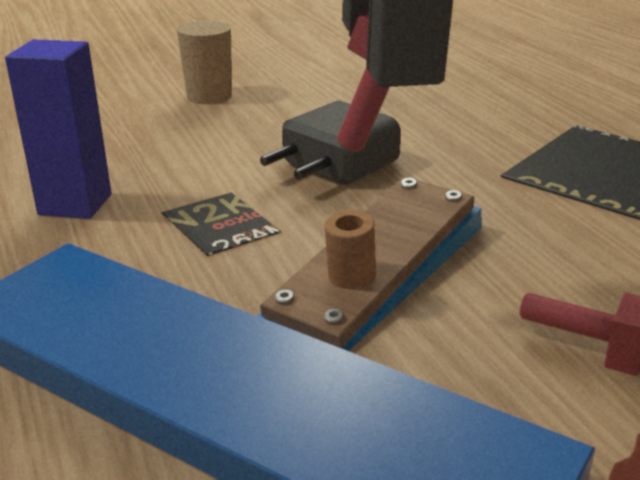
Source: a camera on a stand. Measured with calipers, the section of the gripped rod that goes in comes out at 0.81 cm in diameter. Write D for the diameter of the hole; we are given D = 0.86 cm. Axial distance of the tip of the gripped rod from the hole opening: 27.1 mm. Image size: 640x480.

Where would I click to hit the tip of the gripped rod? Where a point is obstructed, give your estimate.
(348, 145)
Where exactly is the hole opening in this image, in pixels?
(349, 222)
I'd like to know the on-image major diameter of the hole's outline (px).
28 px
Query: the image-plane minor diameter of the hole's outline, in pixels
16 px
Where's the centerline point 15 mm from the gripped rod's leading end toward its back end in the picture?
(369, 98)
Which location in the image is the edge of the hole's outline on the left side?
(335, 223)
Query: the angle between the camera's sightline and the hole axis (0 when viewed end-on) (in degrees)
56 degrees
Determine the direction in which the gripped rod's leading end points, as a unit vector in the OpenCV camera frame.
[-0.35, 0.79, 0.51]
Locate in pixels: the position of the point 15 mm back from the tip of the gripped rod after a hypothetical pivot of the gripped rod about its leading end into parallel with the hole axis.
(346, 96)
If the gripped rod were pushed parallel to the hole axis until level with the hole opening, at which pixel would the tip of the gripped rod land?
(353, 225)
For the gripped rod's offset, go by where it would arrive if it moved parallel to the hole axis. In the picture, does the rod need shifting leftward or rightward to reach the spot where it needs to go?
It needs shifting leftward.
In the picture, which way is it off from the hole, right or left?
right
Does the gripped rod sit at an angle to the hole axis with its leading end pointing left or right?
left
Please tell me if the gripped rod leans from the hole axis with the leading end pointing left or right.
left
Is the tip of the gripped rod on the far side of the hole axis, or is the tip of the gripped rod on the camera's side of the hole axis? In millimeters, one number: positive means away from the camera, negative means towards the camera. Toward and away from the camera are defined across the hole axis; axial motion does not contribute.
-1.8
